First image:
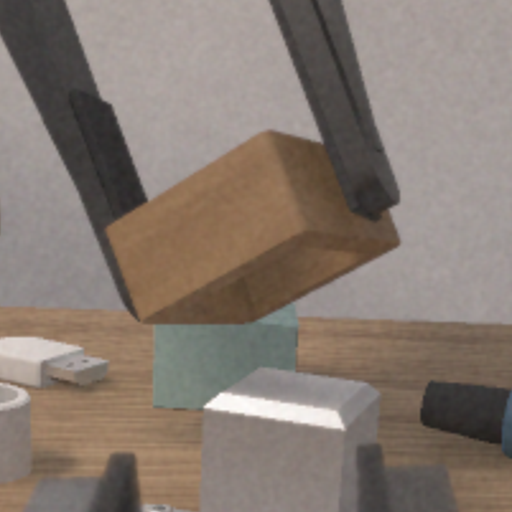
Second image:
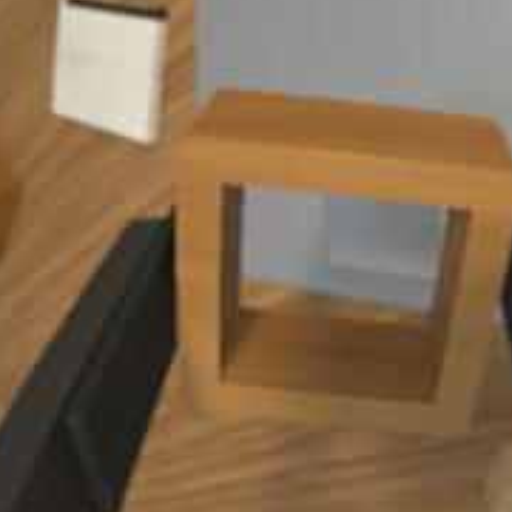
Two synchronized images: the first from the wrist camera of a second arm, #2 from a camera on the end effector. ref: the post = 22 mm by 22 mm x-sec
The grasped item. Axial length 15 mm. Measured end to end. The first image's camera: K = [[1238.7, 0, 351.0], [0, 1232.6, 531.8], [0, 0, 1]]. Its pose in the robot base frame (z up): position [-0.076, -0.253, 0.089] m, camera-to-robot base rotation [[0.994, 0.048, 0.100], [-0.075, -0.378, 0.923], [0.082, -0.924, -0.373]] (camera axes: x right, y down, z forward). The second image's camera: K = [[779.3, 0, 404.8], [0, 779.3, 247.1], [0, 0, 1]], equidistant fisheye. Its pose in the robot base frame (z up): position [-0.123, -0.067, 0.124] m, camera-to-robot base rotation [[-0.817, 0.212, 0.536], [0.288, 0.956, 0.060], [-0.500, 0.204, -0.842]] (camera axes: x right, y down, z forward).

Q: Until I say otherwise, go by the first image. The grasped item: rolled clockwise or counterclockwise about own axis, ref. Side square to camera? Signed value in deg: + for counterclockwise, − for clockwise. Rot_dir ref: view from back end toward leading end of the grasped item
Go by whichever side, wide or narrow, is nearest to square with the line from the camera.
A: -29
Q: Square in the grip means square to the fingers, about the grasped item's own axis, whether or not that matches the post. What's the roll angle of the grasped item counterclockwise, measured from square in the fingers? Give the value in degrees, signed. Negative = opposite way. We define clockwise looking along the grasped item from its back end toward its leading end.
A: -9
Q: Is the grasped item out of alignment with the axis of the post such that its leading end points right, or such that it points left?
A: right
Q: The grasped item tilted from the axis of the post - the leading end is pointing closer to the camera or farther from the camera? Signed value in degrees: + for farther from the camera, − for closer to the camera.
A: -25
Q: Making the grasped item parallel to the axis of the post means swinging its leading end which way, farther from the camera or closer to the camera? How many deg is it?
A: farther, 25°
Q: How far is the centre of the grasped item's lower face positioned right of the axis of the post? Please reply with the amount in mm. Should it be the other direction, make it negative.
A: -4.2
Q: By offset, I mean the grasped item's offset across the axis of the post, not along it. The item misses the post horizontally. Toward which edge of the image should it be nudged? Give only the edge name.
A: right
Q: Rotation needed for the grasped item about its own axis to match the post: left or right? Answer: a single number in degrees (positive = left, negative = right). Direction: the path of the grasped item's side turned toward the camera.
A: -12
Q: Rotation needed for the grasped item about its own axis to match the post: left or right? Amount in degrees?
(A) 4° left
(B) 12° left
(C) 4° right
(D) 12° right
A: D
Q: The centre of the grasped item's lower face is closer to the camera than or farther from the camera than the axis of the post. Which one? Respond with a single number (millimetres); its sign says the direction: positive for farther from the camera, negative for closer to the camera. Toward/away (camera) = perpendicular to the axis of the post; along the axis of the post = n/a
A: 1.5
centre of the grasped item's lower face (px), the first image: [275, 283]
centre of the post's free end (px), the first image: [296, 387]
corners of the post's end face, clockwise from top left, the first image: [221, 393], [260, 366], [367, 382], [336, 411]
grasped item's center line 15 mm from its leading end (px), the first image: [240, 191]
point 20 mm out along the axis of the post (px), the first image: [305, 258]
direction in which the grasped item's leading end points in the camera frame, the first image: [0.35, 0.93, -0.03]
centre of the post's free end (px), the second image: [381, 205]
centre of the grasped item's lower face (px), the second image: [342, 232]
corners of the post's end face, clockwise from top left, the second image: [325, 134], [442, 140], [441, 279], [328, 262]
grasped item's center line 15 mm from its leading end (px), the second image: [336, 303]
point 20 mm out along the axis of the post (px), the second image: [288, 233]
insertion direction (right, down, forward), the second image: [0.50, -0.20, 0.84]
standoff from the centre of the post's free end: 15.7 mm
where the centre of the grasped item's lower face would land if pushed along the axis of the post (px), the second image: [411, 209]
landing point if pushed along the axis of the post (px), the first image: [269, 383]
